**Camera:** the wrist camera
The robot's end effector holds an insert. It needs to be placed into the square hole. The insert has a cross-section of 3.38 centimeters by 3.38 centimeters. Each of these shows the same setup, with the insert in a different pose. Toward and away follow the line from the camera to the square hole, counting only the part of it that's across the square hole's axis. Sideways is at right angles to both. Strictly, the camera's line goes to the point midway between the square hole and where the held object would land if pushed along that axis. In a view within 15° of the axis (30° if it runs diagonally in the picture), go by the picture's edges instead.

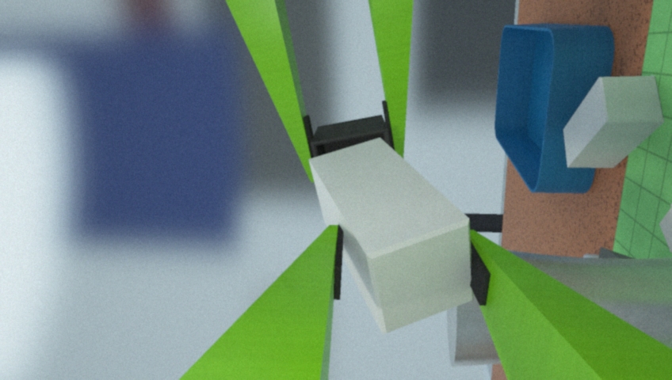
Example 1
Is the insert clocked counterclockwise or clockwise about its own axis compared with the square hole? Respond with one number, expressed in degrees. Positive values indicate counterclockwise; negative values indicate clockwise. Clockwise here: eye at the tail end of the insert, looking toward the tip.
+1.5
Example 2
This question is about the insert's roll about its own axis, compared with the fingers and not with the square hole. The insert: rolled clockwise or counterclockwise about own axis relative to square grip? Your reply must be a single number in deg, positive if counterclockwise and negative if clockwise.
+12.8
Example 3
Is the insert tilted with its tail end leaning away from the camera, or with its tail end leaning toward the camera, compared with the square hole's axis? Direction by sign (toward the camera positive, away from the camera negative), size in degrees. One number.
-8.7
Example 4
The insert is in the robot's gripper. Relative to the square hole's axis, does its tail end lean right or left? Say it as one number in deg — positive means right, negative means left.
+18.2
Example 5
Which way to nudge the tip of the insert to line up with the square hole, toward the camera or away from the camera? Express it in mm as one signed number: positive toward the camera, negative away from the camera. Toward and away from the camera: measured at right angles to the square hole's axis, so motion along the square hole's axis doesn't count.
-1.4
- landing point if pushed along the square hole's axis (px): (350, 169)

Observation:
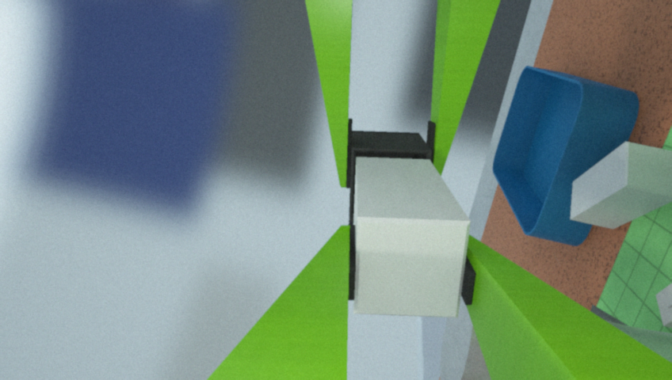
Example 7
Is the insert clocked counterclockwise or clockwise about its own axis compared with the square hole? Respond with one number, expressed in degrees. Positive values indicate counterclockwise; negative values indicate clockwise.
0.0
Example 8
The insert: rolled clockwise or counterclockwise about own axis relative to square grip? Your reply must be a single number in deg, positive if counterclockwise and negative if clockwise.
0.0
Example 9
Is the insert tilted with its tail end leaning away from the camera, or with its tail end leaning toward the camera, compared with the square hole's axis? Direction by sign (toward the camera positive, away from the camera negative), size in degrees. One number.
0.0
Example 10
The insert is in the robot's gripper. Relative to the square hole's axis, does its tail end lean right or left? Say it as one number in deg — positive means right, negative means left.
0.0
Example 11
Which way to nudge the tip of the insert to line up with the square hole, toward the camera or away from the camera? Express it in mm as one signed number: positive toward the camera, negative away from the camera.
0.0
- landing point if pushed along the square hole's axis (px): (389, 187)

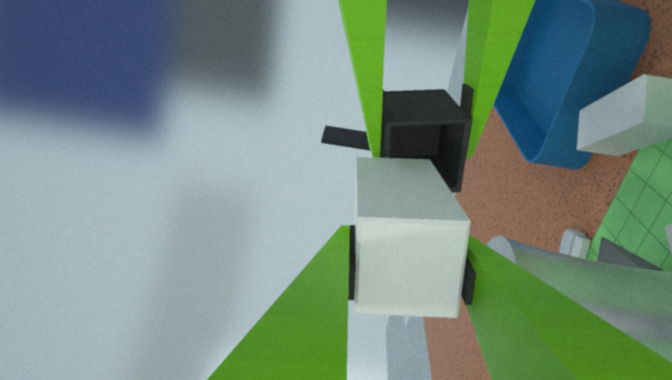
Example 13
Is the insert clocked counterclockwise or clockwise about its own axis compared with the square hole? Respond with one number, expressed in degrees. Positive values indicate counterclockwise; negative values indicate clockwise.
-2.8
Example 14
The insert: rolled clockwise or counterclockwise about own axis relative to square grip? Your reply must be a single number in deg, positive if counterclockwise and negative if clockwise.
0.0
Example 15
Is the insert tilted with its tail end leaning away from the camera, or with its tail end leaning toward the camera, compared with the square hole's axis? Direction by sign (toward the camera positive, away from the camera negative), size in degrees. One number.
+13.3
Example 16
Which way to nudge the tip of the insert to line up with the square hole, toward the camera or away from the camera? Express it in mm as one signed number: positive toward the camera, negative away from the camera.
+5.8
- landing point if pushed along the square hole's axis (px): (388, 185)

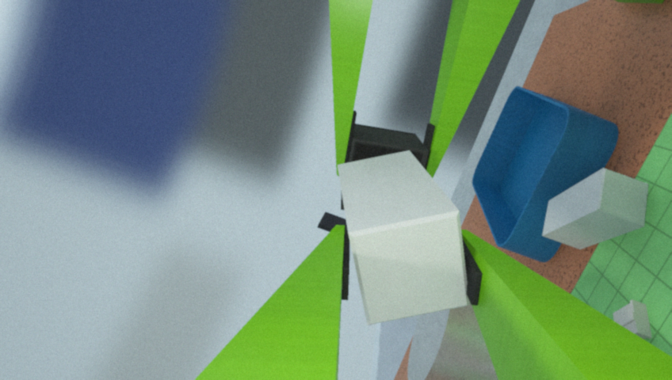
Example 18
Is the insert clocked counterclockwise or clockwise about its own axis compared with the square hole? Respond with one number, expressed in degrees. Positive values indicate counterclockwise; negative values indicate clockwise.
+20.4
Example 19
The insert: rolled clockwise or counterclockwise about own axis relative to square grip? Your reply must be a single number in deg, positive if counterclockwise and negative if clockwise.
+12.6
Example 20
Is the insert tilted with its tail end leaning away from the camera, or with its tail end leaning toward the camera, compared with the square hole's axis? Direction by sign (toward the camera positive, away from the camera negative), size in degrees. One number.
-1.6
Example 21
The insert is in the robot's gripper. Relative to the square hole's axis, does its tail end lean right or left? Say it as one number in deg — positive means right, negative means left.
+3.3
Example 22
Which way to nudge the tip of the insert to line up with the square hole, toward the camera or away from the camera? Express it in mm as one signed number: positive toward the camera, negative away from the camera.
-1.4
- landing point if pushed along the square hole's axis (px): (376, 180)

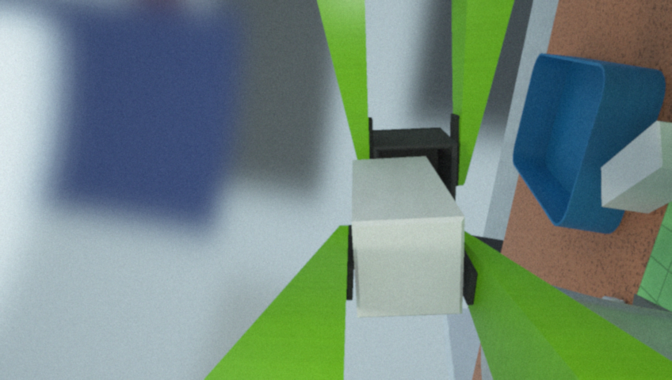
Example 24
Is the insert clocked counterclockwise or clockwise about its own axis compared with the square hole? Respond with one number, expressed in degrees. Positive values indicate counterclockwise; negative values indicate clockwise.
+0.8
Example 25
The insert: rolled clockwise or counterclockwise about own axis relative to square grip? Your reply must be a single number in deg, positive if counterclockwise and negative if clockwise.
+5.2
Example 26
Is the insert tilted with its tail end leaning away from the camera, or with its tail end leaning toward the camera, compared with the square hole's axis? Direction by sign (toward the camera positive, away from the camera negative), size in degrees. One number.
-0.7
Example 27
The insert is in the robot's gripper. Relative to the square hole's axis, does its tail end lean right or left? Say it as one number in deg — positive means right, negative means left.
+0.4
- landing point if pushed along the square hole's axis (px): (389, 191)

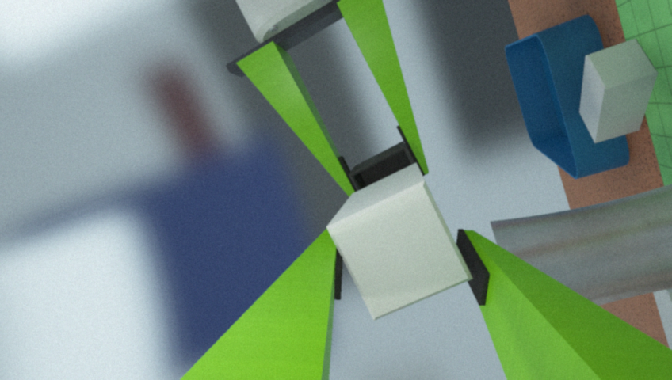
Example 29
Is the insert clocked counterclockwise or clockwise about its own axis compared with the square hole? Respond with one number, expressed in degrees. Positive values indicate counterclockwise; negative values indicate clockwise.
-1.1
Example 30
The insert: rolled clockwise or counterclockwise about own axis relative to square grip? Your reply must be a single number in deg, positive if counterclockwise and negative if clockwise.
+28.9
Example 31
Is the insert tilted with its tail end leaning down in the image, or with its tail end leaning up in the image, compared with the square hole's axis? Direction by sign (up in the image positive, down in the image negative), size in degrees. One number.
+1.8
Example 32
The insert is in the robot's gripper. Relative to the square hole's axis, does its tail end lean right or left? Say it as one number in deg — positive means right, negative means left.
-1.7
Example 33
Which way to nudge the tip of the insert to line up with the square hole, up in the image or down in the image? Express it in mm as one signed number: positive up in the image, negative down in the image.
+1.6
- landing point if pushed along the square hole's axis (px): (397, 190)
